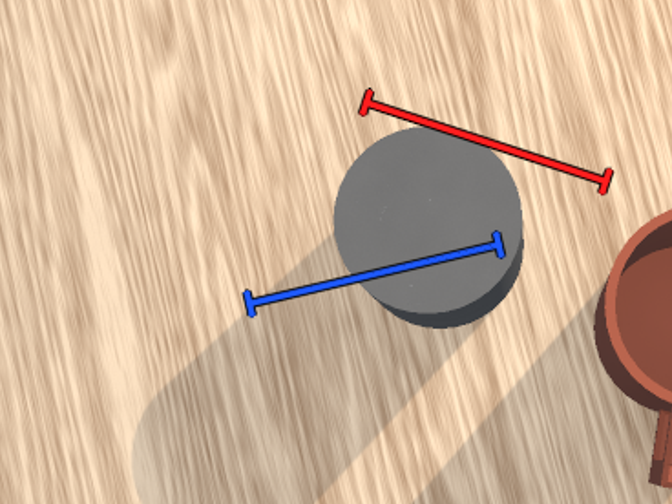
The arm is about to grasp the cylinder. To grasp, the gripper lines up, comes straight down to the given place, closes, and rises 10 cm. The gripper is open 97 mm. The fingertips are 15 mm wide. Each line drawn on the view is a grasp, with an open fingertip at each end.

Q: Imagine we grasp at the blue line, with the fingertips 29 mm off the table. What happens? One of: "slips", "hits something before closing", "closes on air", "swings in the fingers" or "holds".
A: hits something before closing
